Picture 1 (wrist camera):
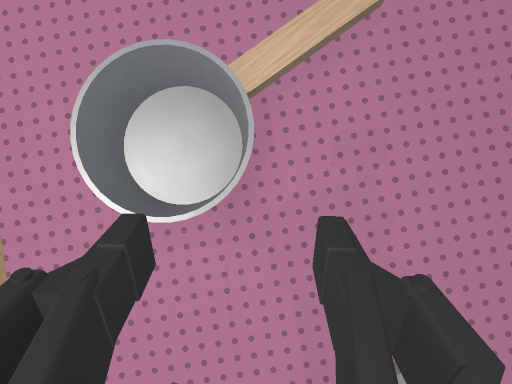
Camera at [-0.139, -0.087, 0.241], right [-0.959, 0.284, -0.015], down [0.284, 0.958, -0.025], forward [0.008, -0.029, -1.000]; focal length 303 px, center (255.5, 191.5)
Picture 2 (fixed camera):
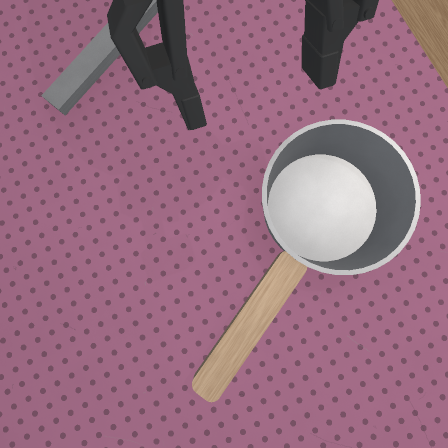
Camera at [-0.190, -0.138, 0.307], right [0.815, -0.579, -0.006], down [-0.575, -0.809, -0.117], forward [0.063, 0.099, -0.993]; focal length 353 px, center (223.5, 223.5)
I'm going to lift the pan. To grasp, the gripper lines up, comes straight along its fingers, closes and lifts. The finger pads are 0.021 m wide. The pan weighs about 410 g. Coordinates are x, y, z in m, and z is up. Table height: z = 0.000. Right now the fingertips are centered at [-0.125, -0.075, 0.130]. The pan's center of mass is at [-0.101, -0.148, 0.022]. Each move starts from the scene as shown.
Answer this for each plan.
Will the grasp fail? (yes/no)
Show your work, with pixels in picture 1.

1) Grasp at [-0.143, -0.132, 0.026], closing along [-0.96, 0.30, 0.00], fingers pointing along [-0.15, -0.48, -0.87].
Open fingertips: [205, 137] and [289, 137]
Their height above the table: 0.026 m
Way in: clear.
The fingers overlap it by 0.038 m from their tips.
Width at the pads: 0.010 m
Once gripped, the pads press on it about 5° from head-on.
Weight: about 410 g
Center of mass: [186, 133]
The pads can hold that.
Answer: no

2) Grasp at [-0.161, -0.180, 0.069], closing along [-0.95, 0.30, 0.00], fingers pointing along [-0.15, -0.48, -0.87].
Open fingertips: [199, 33] and [303, 33]
Their height above the table: 0.069 m
Way in: clear.
Between the pads: nothing. They close 0.010 m short of it.
Answer: yes

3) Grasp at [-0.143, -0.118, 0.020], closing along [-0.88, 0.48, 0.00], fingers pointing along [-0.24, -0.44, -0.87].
Open fingertips: [213, 148] and [293, 165]
Their height above the table: 0.020 m
Way in: clear.
The fingers overlap it by 0.046 m from their tips.
Width at the pads: 0.010 m
Once gripped, the pads press on it about 15° from head-on.
Weight: about 410 g
Center of mass: [186, 133]
The pads can hold that.
Answer: no

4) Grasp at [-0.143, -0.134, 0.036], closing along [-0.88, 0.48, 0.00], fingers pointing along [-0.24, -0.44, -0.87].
Open fingertips: [203, 122] and [289, 140]
Their height above the table: 0.036 m
Way in: clear.
The fingers overlap it by 0.027 m from their tips.
Width at the pads: 0.009 m
Once gripped, the pads press on it about 10° from head-on.
Weight: about 410 g
Center of mass: [186, 133]
The pads can hold that.
Answer: no
